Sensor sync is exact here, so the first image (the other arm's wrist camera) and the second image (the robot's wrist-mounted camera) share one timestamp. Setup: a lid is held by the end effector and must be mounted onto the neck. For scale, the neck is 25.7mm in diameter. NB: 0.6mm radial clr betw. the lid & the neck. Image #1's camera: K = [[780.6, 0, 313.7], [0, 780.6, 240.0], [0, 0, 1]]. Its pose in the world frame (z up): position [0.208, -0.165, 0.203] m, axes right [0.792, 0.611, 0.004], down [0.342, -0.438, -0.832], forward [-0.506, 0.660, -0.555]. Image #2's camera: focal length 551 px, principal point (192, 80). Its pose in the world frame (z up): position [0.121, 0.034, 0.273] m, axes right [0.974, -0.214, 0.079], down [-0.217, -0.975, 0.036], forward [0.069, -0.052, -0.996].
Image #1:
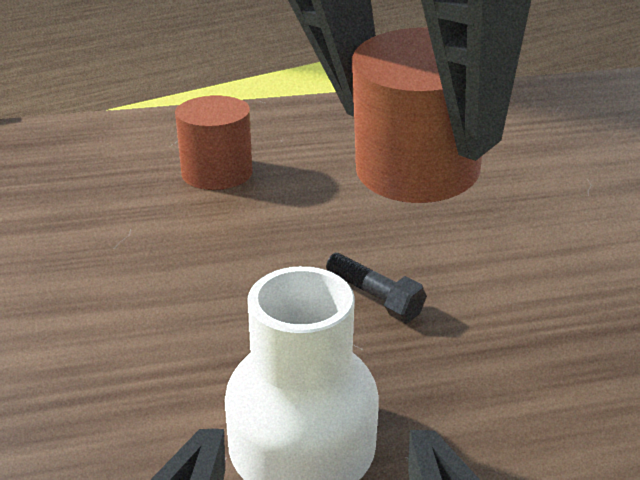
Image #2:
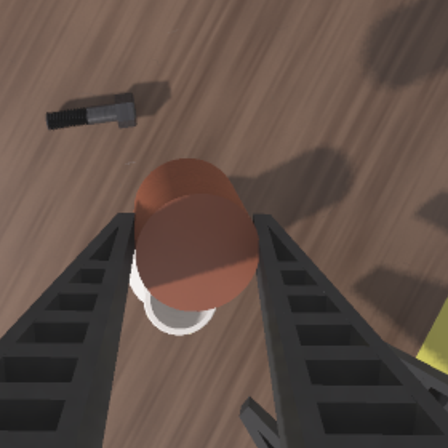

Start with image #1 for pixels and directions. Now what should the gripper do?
Tilt the lid's rear end 3.3° right and 6.2° to the far side, pivoting on its leading end. Move the lid 27.1 mm left and 26.2 mm to the near side. Then push it straight on.

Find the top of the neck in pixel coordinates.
(301, 296)

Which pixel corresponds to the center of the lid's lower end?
(417, 166)

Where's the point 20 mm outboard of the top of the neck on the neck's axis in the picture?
(300, 226)

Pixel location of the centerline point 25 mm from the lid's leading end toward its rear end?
(420, 76)

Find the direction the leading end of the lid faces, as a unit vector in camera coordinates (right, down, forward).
[0.06, 0.77, 0.64]

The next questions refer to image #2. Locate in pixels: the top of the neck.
(181, 298)

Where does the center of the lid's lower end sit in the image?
(185, 207)

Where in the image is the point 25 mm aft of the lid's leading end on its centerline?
(196, 244)

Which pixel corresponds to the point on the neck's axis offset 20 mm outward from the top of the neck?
(184, 327)

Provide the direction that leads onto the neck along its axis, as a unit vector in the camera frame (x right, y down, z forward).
[-0.08, -0.04, 1.00]

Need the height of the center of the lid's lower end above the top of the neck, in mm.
22.5 mm

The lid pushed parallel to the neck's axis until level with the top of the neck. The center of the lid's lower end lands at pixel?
(181, 190)

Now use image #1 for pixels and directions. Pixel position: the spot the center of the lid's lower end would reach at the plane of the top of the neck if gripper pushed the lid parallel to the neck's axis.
(411, 241)

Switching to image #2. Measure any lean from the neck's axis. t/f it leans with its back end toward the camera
false

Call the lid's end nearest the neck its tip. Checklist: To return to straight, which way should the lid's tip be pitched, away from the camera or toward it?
The tip should be pitched 7.0° away from the camera.
